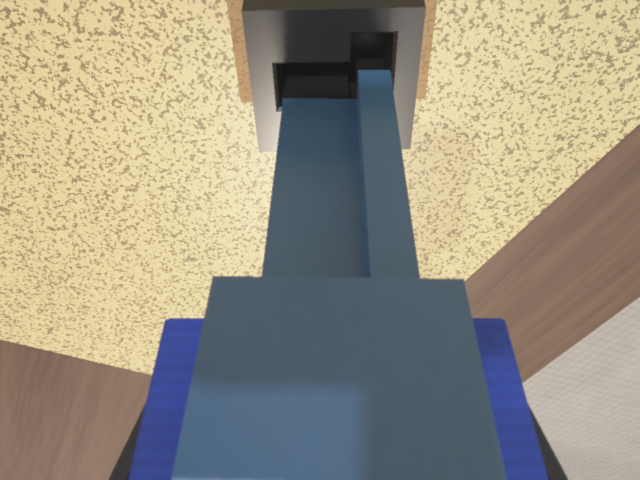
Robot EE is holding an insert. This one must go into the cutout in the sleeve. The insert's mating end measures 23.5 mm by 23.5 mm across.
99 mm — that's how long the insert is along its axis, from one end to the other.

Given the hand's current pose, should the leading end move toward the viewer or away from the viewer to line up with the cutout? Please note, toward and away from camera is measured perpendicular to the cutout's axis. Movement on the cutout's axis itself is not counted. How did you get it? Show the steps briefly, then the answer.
Leading end at (335, 116), cutout at (334, 86)
Gap along the axis ≈ 4.1 mm
Pushed straight in, it lands at (334, 105)
Its miss has a component of 18.2 px away from the viewer
Scale that way ≈ 3.6 px/mm
Offset = 18.2 / 3.6 = 5.1 mm
Final answer: Toward

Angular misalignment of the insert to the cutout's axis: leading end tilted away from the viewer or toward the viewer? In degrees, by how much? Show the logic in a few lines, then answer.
Leading end at (335, 116)
50 mm back along its center line: (335, 266)
If it were straight, that would be at (339, 290)
The difference has a component of 22.3 px toward the viewer
At about 3.55 px/mm, that's 22.3 / 3.55 = 6.3 mm
Its rear end leans asin(6.3 / 50) = 7° that way, so its leading end points away from the viewer
Final answer: Away, 7°
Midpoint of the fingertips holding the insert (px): (334, 342)
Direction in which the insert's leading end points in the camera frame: [0.02, -0.66, 0.75]
